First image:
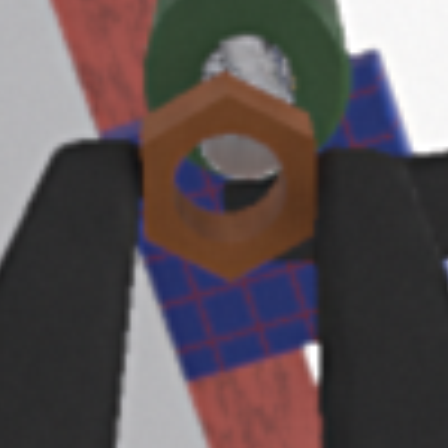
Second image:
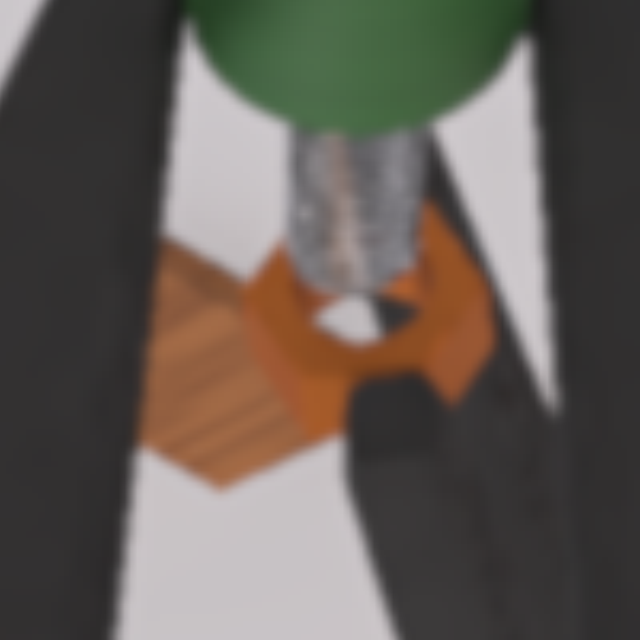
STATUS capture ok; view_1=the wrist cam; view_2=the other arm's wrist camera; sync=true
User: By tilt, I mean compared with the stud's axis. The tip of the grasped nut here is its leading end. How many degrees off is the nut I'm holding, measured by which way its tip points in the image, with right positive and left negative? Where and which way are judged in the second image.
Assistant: -5.1°

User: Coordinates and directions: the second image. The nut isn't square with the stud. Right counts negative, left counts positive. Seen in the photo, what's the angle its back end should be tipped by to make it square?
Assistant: 5.1°

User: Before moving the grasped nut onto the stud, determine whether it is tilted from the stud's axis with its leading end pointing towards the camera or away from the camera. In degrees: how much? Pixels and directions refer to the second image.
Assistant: away, 2.7°

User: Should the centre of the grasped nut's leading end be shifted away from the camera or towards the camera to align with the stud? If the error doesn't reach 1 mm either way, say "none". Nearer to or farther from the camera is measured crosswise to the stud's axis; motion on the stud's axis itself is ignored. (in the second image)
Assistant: towards

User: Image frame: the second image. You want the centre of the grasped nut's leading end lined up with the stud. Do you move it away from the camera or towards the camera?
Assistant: towards

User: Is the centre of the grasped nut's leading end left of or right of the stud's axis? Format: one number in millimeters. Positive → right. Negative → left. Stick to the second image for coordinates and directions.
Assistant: 0.5
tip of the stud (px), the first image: [246, 133]
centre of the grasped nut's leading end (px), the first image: [225, 160]
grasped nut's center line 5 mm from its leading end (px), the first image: [229, 188]
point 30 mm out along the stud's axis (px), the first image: [245, 269]
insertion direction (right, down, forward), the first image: [-0.02, -0.18, 0.98]
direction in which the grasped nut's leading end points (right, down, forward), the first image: [-0.07, -0.27, 0.96]
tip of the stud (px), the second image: [352, 243]
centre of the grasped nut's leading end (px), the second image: [363, 282]
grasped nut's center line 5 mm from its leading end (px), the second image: [371, 348]
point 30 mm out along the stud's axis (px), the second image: [346, 590]
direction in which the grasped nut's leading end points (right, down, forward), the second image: [-0.06, -0.71, -0.71]
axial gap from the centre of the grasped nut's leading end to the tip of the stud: 4.8 mm
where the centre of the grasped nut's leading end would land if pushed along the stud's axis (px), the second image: [364, 220]
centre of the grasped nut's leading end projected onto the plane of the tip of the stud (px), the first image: [226, 142]
